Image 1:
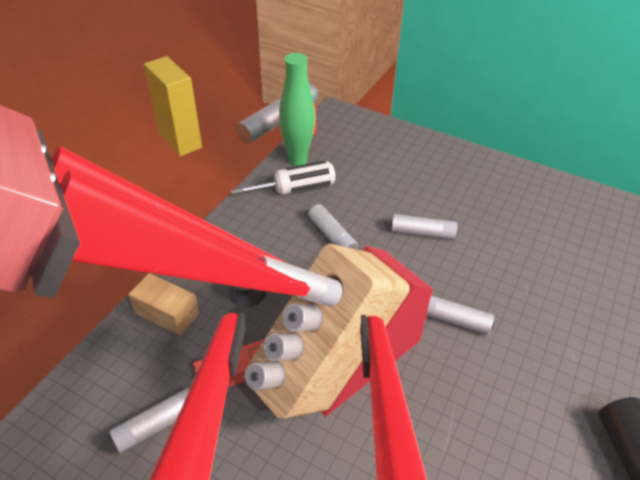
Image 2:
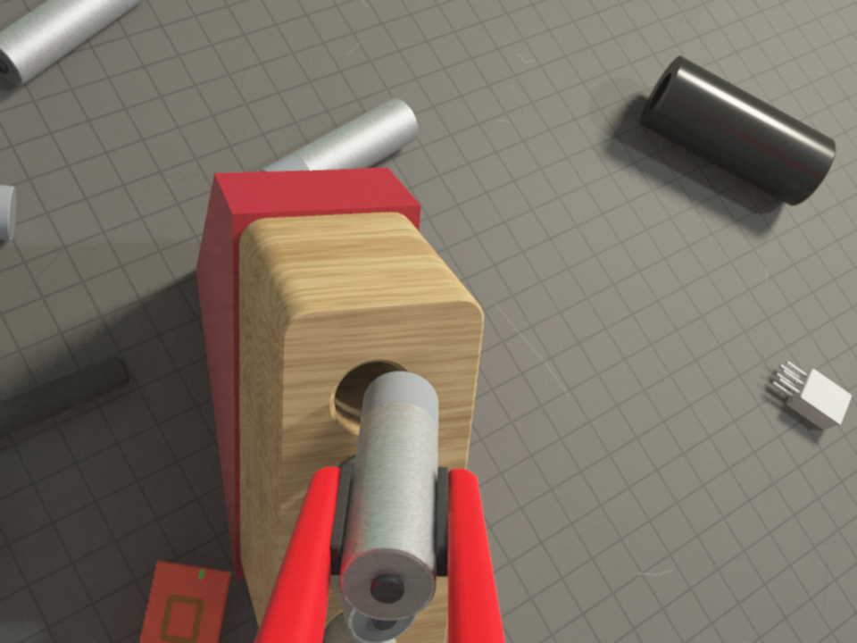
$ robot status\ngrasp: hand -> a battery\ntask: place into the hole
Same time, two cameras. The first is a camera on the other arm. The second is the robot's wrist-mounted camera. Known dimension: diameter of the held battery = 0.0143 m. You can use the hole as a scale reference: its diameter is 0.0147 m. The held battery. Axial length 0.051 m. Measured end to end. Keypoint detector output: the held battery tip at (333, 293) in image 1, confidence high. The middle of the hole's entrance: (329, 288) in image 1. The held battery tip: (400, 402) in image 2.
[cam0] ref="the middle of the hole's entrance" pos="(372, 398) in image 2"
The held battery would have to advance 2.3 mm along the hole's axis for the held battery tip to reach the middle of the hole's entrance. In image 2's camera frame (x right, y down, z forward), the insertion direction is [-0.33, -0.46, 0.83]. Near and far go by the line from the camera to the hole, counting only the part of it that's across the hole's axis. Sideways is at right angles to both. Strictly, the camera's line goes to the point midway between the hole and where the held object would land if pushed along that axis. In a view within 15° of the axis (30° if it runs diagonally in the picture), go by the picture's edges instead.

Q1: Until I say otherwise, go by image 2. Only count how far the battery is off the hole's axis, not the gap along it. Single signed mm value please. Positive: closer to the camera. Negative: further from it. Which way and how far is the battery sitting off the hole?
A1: -2.5
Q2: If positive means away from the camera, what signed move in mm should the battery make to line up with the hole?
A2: -2.5 mm
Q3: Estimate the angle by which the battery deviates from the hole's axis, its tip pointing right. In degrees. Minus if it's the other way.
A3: 18
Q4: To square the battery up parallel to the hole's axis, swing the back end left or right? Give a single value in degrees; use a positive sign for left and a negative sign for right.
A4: -18
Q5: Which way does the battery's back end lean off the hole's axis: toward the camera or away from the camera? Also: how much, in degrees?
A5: 9 degrees toward
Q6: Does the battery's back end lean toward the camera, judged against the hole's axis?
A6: yes
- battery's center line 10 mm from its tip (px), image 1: (319, 289)
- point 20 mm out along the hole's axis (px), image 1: (308, 286)
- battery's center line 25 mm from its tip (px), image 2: (395, 482)
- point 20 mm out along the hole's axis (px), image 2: (405, 457)
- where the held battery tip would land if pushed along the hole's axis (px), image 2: (397, 396)
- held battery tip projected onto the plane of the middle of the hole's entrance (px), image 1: (335, 293)
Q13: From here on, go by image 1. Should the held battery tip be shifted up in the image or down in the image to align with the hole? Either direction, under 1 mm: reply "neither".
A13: up
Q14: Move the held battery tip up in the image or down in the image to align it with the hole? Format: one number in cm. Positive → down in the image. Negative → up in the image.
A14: -0.27
